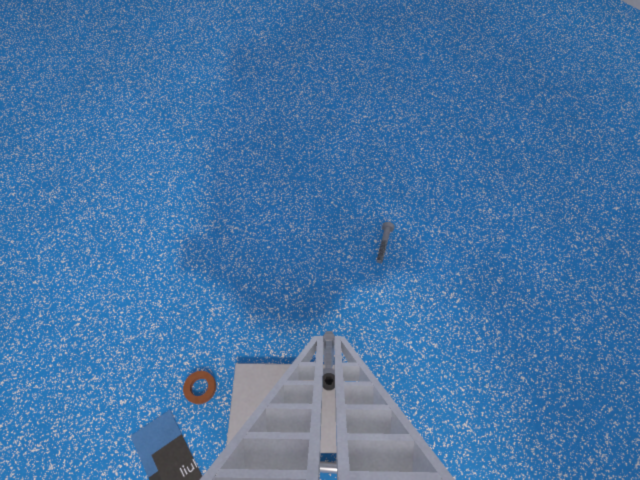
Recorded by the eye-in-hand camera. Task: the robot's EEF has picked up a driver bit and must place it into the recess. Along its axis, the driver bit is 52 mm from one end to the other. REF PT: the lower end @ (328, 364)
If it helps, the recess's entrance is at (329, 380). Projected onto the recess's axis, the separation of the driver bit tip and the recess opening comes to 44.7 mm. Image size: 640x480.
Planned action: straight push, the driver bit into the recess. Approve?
Yes. It's lined up and straight, so push it straight in.
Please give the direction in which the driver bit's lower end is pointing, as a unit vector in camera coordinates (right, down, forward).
[0.02, 0.47, 0.88]
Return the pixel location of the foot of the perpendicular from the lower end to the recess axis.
(328, 364)
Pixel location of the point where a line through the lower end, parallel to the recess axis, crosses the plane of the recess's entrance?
(328, 381)
